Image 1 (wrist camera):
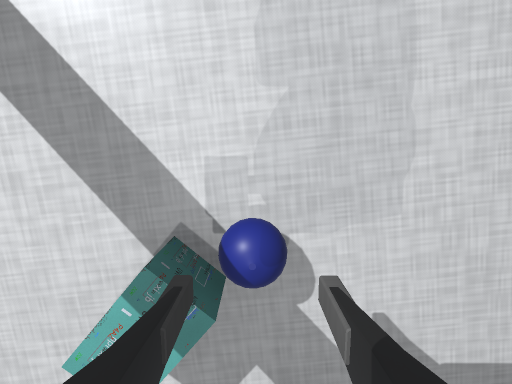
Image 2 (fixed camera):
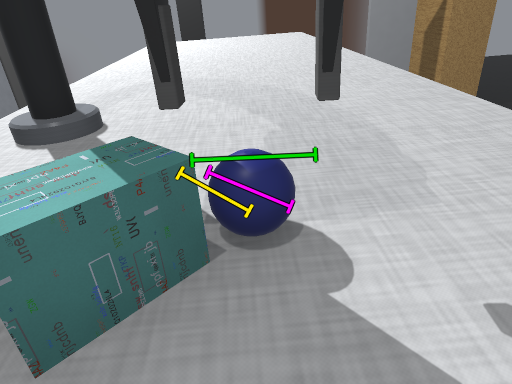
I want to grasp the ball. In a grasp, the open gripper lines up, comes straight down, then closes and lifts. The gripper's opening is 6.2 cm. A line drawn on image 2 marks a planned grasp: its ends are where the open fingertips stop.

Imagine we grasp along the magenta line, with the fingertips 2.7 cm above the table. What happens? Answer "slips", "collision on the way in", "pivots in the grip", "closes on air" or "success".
success
